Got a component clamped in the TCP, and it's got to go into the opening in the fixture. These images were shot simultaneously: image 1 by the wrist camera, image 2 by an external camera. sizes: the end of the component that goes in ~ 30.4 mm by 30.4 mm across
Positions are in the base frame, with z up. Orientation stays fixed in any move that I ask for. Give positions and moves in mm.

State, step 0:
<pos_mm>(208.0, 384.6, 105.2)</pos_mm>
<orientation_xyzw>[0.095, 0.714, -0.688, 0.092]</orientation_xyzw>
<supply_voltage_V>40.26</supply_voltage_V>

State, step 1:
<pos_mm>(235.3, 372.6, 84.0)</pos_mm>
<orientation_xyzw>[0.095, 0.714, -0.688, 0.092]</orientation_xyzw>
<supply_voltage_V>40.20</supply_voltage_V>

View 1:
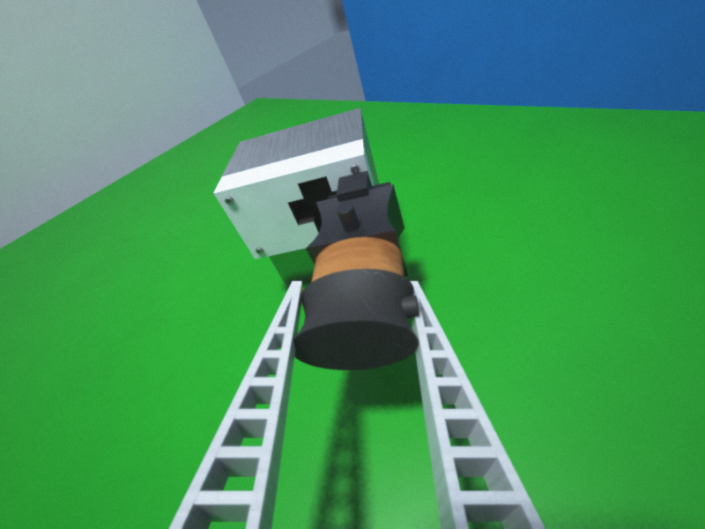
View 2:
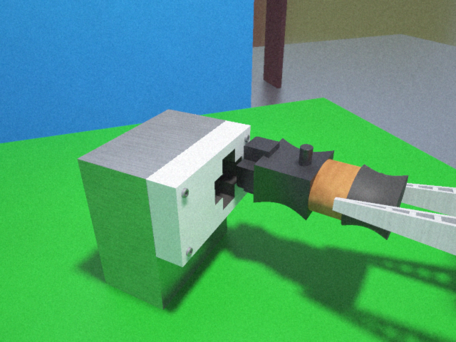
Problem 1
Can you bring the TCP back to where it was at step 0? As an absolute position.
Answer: (208.0, 384.6, 105.2)

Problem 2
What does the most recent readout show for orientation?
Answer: [0.095, 0.714, -0.688, 0.092]

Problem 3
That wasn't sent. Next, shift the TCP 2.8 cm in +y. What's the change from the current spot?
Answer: (0.0, 28.0, 0.0)
